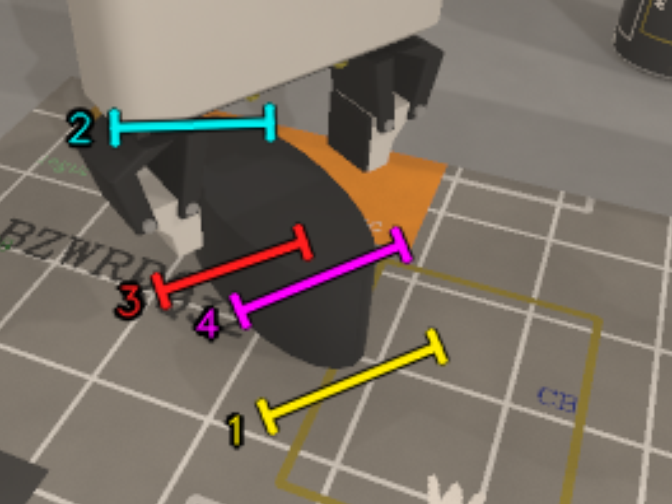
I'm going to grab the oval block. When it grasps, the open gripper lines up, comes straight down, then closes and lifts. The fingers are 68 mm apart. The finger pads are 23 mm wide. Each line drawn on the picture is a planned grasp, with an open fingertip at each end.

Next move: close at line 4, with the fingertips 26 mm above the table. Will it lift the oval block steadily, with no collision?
Yes.
